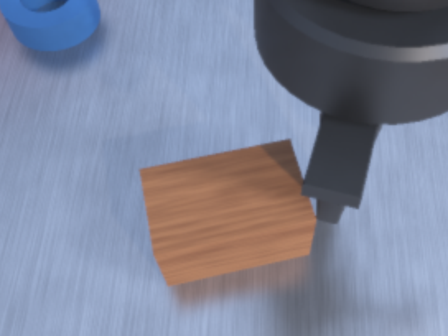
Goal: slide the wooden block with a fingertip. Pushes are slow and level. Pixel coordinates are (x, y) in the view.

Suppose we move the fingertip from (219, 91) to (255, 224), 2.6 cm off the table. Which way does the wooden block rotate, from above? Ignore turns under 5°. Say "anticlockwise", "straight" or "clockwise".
clockwise
